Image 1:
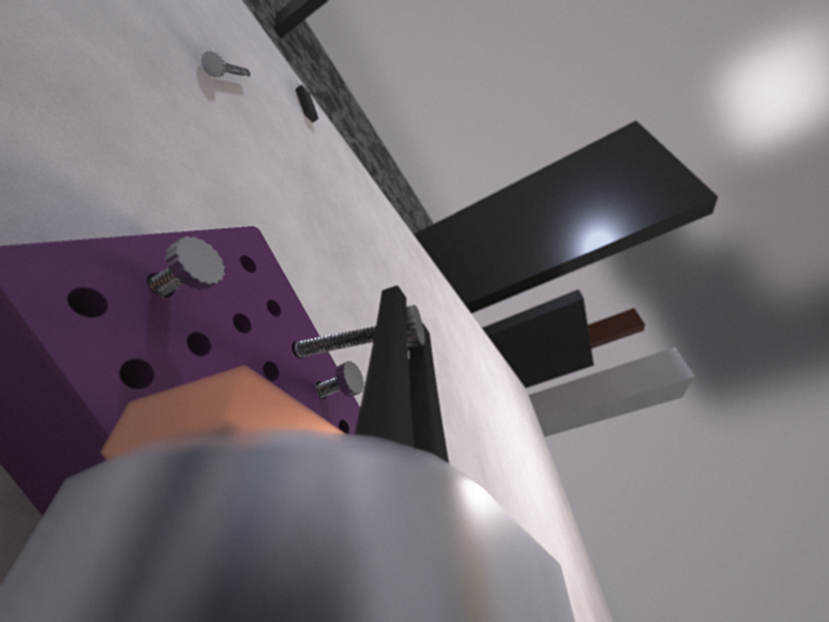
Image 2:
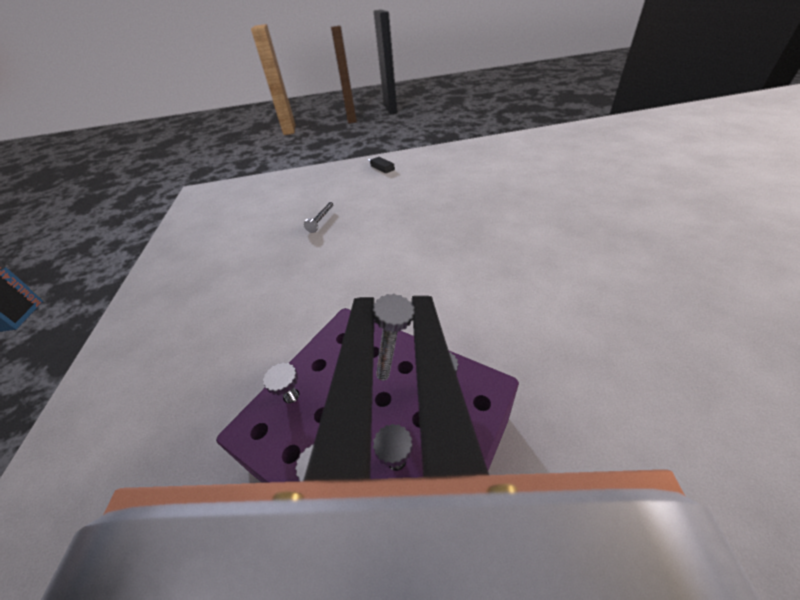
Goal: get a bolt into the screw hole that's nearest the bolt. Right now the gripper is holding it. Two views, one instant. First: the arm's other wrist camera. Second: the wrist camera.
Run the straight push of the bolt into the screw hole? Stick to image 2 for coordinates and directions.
No. Swing the bolt's tail end 11.0° left and 6.4° away from the camera, pivoting on its tip. Move the bolt 2 mm left and 4 mm toward the camera. Then guide it straight in.
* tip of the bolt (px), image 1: (298, 349)
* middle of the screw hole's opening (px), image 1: (271, 371)
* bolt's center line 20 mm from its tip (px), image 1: (359, 337)
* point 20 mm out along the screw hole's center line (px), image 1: (324, 347)
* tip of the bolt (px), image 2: (382, 375)
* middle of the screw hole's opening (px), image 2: (383, 399)
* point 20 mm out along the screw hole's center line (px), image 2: (376, 369)
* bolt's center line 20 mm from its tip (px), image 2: (387, 344)
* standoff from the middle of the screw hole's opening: 9 mm
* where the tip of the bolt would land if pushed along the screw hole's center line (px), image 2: (385, 388)
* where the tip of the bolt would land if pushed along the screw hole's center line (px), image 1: (276, 359)
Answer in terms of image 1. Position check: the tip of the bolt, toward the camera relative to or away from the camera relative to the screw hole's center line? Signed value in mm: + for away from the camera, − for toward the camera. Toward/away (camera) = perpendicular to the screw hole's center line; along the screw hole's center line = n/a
4
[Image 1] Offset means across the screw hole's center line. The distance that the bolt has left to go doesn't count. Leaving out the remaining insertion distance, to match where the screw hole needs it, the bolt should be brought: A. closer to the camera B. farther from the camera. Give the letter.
A
